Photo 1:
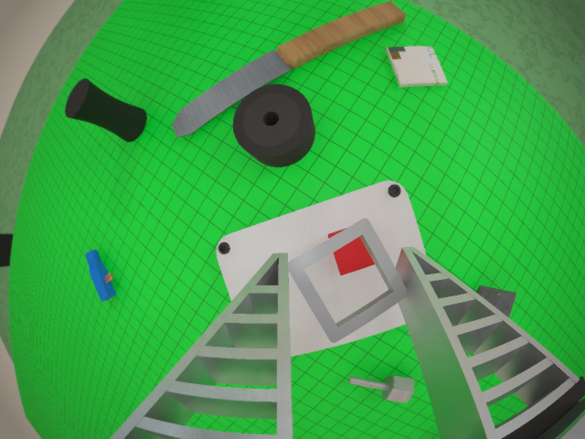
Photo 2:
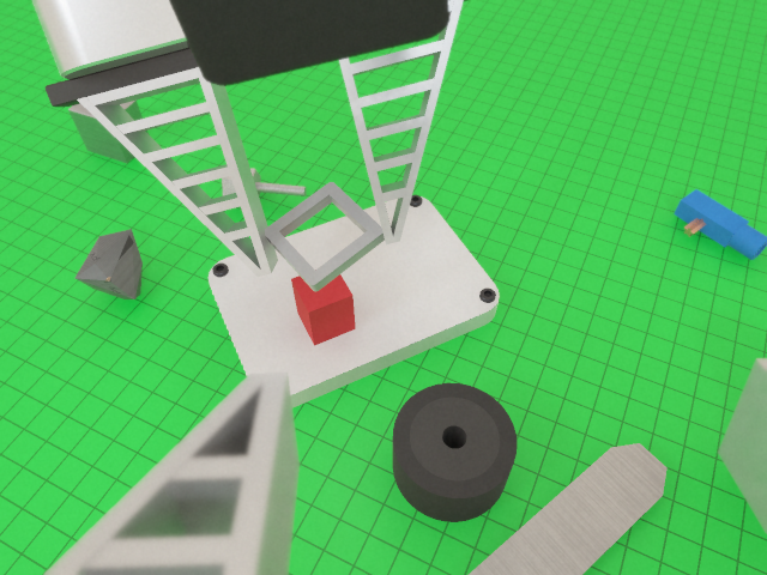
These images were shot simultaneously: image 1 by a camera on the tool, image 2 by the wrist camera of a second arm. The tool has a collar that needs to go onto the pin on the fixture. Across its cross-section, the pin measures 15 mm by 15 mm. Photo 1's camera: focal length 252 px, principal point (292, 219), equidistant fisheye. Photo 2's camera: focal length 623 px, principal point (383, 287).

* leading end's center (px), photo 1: (347, 280)
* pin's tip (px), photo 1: (354, 249)
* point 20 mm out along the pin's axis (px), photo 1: (360, 256)
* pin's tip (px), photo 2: (321, 286)
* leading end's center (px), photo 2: (325, 238)
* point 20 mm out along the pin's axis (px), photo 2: (315, 244)
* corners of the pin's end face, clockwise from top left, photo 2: (290, 278), (333, 262), (352, 295), (308, 312)
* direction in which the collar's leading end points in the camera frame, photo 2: [0.16, 0.49, 0.86]
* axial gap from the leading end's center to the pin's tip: 13 mm
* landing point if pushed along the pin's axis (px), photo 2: (329, 267)
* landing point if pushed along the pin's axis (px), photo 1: (345, 271)
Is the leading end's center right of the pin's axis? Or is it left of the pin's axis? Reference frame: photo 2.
right
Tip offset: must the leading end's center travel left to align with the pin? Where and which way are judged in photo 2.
yes
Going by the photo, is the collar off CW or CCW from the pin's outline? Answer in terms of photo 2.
It's off 12° CCW.
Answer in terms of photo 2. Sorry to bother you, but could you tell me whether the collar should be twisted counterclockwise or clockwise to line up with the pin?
Clockwise
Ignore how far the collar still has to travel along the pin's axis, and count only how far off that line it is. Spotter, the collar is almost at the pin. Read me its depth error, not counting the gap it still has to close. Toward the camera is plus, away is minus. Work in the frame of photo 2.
-8 mm
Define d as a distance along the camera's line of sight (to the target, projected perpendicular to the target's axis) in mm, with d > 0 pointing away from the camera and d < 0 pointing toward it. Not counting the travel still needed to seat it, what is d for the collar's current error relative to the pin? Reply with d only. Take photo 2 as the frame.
8
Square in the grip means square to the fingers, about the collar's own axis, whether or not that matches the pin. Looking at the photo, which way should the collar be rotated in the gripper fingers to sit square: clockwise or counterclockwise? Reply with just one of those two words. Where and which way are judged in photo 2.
clockwise
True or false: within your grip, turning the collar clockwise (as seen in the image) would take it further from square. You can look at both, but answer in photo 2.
False
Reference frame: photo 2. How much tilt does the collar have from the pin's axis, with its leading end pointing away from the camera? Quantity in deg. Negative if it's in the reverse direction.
7
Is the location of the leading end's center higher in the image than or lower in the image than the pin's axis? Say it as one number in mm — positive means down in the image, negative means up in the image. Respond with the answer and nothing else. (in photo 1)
8
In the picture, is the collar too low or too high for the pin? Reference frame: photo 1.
It's too low in the picture.
